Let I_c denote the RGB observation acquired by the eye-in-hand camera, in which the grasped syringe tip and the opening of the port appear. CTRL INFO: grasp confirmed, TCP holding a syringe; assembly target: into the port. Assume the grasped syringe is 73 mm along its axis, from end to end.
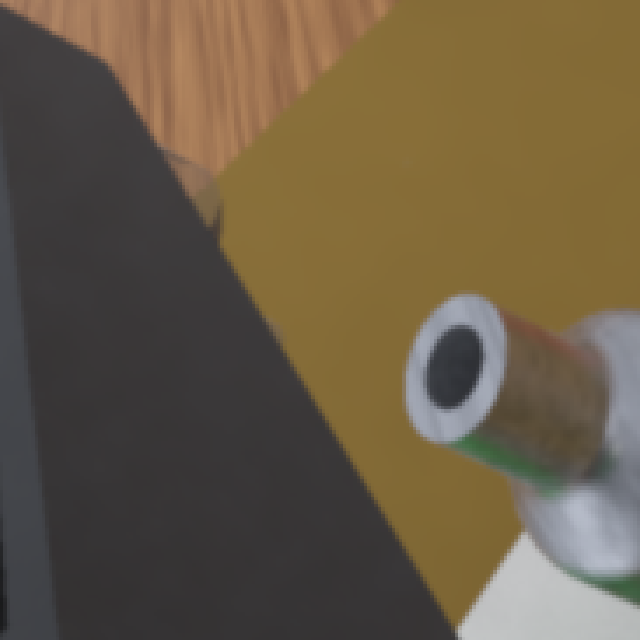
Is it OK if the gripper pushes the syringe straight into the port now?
No. Tilt the syringe's rear end 2 degrees down in the image, pivoting on its leading end. Move the syringe 5.3 mm up in the image and 3.1 mm closer to the camera. Then guide it straight in.
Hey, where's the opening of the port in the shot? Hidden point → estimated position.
(453, 366)
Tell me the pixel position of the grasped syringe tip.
(269, 347)
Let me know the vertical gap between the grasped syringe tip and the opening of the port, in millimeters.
15.8 mm
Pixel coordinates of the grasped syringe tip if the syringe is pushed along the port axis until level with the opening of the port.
(413, 414)
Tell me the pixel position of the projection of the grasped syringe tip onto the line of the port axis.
(308, 298)
